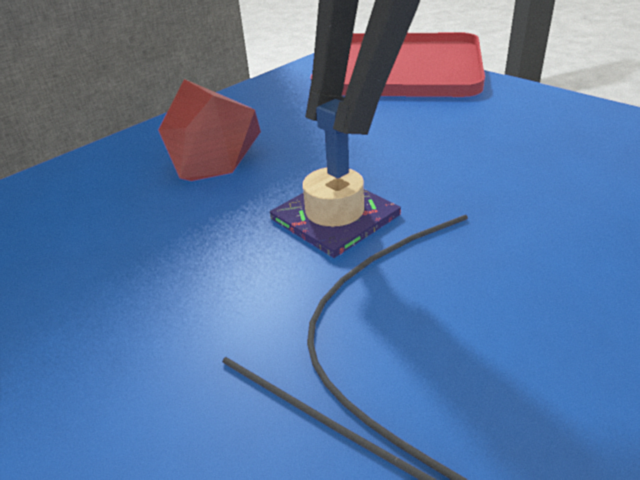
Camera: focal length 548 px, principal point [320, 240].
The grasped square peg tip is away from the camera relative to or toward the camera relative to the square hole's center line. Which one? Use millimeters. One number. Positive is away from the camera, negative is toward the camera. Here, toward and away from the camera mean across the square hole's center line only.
+0.8
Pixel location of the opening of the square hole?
[337, 184]
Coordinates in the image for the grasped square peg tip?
[338, 172]
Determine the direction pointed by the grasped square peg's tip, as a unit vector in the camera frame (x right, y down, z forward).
[0.06, 0.80, 0.60]
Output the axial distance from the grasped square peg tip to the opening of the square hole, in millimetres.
8.6 mm
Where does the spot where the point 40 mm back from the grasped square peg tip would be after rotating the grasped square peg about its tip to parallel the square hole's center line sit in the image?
[335, 118]
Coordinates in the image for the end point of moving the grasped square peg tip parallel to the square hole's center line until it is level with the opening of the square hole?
[338, 183]
